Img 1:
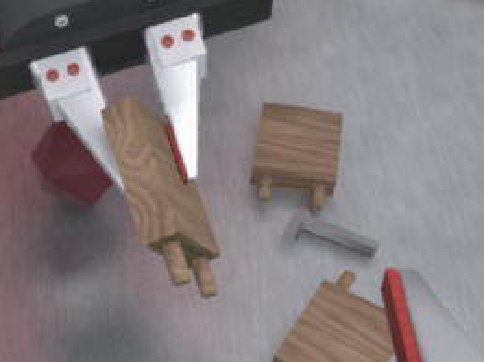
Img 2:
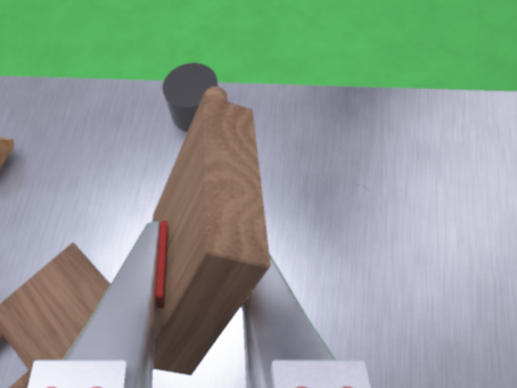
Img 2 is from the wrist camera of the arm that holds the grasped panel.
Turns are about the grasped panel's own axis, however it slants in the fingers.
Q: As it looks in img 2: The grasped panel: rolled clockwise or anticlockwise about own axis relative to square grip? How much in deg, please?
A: 19.9° clockwise

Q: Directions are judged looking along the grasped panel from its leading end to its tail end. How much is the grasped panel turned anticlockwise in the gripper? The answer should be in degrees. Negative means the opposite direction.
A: +19.9

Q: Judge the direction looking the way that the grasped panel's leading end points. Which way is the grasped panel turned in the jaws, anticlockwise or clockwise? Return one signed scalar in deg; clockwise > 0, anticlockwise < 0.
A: +19.9

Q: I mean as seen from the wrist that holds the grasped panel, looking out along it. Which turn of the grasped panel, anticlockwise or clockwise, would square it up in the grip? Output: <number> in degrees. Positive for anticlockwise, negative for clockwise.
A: +19.9
